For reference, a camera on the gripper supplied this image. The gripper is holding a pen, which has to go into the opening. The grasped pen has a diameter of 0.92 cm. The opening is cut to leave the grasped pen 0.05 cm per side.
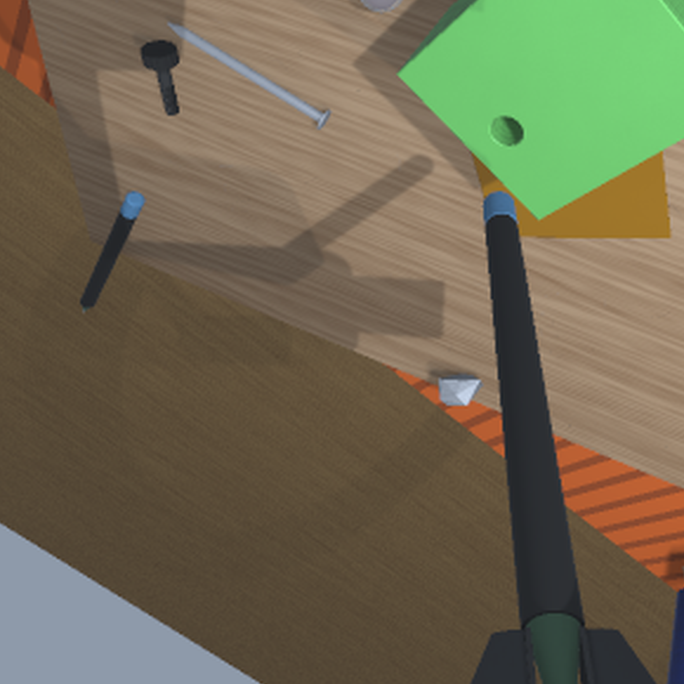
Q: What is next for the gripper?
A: Tilt the pen's back end 14° left and 18° away from the camera, pivoting on its leading end. Shift the pen 7.4 mm left and 13.3 mm towards the camera. Then slide it straight in.
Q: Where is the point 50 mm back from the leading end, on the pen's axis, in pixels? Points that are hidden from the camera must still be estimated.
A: [511, 303]
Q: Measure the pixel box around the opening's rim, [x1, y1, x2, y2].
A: [489, 116, 522, 146]
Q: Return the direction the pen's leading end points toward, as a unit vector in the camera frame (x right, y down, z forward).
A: [0.01, -0.53, 0.85]
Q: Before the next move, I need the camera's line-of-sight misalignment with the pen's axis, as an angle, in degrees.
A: 28°
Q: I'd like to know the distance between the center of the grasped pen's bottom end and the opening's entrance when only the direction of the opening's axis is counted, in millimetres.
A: 15.1 mm
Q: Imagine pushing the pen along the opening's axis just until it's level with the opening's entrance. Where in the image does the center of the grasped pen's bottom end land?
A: [512, 174]
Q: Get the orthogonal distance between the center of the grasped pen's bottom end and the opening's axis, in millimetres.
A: 15.2 mm
